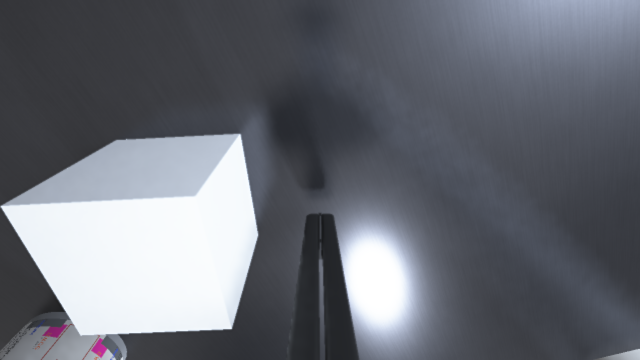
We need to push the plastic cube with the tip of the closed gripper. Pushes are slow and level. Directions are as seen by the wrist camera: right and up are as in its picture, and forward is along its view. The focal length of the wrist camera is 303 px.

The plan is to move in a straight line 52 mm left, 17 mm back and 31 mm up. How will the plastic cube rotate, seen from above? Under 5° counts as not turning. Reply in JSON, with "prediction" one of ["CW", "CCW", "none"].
{"prediction": "CCW"}

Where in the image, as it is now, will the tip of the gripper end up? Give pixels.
(203, 150)

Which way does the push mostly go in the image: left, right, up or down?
left

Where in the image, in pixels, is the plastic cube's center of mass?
(168, 224)
